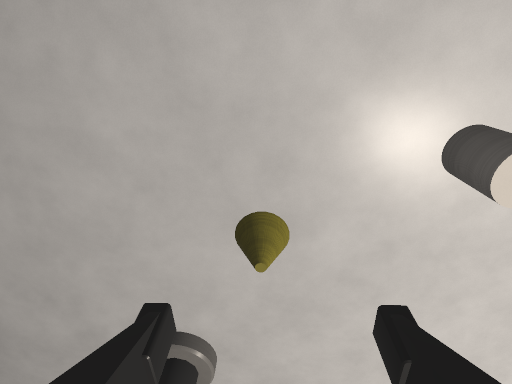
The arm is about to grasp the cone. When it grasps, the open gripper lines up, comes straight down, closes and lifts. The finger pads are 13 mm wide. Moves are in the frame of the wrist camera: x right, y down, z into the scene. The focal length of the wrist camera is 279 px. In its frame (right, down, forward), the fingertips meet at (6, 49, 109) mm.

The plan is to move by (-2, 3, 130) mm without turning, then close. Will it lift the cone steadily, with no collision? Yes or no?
Yes

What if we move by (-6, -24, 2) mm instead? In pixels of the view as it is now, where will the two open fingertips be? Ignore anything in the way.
(162, 256) and (357, 256)

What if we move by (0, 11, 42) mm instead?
(196, 302) and (341, 303)

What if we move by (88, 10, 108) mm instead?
(327, 267) and (429, 268)

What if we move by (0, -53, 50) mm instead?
(199, 186) and (336, 184)

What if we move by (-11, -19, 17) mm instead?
(162, 258) and (334, 258)

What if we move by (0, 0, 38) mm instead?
(194, 285) and (343, 286)

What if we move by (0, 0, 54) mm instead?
(201, 276) and (334, 276)

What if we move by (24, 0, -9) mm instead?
(231, 330) and (454, 333)
